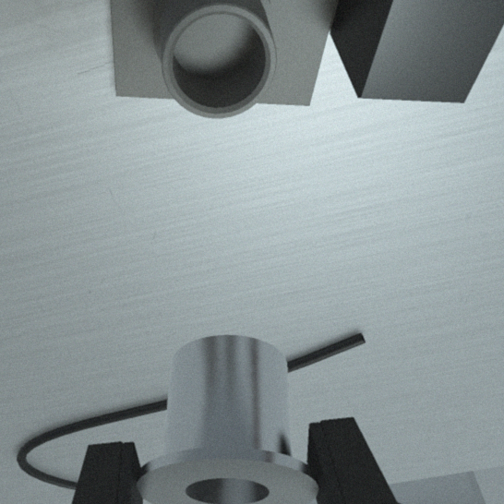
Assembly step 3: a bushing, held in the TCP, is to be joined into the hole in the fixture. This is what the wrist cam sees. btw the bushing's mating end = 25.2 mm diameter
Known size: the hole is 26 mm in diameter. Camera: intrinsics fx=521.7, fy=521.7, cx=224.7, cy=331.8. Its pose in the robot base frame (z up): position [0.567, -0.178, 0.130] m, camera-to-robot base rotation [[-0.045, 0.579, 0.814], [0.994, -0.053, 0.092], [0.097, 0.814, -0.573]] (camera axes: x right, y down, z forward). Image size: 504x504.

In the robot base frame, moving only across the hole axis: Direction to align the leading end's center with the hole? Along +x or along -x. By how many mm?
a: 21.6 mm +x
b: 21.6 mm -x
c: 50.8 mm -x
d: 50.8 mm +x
b
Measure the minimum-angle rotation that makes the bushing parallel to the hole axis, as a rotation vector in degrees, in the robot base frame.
[-6, -1, 0]
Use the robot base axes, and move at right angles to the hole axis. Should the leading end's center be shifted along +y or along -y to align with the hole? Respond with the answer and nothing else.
+y
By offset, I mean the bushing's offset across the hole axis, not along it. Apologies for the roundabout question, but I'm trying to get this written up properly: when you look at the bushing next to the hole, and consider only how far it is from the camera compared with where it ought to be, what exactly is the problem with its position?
It's too far from the camera
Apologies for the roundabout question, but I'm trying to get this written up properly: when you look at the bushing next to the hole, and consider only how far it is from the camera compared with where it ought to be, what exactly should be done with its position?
Move it closer to the camera
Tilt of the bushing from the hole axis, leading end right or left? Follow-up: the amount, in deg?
6° right
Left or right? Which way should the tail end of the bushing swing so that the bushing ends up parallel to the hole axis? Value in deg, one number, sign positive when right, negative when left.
6
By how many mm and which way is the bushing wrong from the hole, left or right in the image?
8.1 mm left
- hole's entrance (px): [219, 66]
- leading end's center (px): [229, 367]
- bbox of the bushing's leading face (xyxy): [171, 334, 286, 395]
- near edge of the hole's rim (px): [213, 16]
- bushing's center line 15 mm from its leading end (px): [228, 431]
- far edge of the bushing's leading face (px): [234, 394]
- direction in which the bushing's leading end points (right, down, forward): [0.02, -0.82, 0.57]
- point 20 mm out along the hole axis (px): [226, 107]
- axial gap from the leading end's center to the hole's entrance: 84.1 mm
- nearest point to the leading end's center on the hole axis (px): [261, 304]
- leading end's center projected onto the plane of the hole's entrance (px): [201, 136]
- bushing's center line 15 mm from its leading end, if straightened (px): [236, 431]
